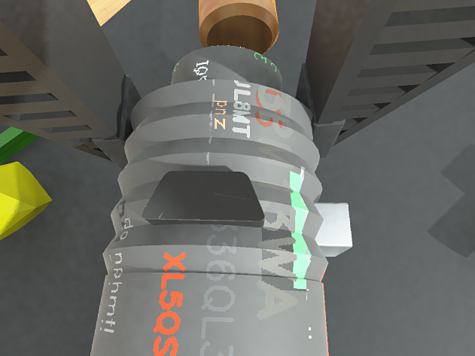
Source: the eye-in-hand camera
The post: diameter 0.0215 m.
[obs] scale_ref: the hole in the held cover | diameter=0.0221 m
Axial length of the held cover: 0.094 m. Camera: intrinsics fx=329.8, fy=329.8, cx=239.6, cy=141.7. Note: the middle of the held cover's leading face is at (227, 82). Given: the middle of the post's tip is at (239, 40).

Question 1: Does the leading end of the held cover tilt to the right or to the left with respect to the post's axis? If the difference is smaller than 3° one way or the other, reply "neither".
Right

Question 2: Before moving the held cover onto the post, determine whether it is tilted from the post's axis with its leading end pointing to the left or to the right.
Right

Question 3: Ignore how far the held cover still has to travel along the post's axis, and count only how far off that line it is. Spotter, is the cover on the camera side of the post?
No

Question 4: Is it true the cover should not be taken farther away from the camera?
Yes

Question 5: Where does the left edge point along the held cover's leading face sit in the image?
(173, 81)

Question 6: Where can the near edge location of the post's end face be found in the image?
(238, 15)

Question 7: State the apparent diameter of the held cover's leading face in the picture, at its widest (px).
109 px

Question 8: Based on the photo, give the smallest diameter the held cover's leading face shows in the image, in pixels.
66 px

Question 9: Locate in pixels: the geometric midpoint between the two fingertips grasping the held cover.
(223, 136)

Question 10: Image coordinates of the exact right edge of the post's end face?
(272, 38)

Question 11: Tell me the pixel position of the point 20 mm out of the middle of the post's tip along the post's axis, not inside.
(244, 104)

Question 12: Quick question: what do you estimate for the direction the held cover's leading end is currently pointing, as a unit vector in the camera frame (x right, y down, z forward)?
[0.03, -0.90, 0.43]

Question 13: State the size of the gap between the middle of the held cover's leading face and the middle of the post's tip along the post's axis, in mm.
11.7 mm

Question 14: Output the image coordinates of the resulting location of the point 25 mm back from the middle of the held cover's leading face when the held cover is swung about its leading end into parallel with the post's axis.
(232, 173)

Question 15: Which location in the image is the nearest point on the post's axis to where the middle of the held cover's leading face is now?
(242, 76)

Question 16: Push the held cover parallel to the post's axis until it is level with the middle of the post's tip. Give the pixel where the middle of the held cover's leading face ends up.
(225, 47)
